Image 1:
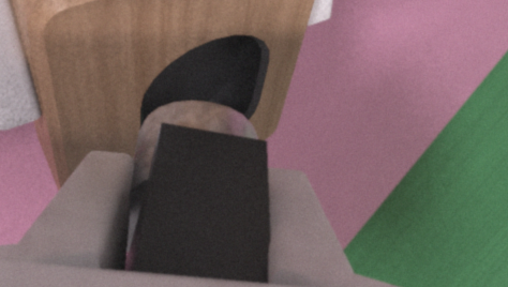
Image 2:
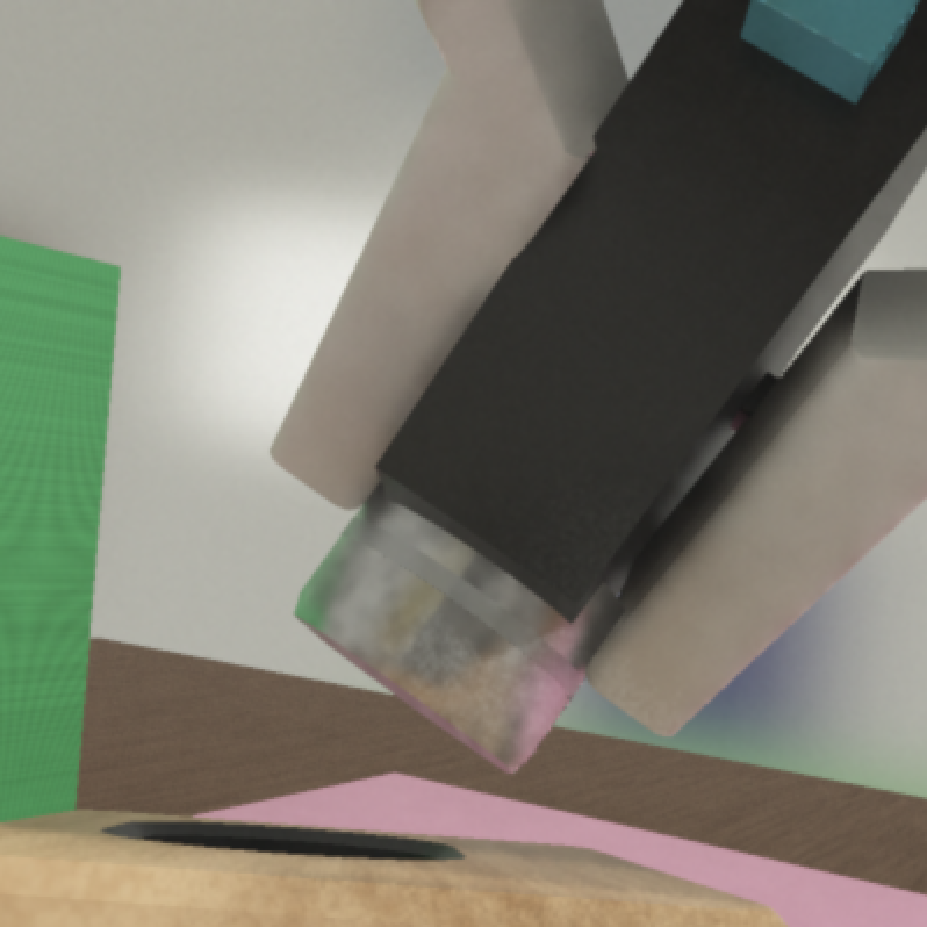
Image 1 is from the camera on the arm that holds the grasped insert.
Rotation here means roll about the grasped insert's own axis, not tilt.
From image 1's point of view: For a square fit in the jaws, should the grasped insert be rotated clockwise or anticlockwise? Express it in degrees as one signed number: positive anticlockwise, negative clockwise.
+8

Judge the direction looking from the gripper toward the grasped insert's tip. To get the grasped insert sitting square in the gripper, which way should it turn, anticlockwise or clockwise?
Anticlockwise

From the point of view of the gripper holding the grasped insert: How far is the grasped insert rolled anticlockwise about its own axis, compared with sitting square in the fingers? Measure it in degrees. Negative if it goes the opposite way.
-8

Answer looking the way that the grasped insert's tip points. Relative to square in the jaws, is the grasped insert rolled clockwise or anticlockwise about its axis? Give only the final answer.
Clockwise
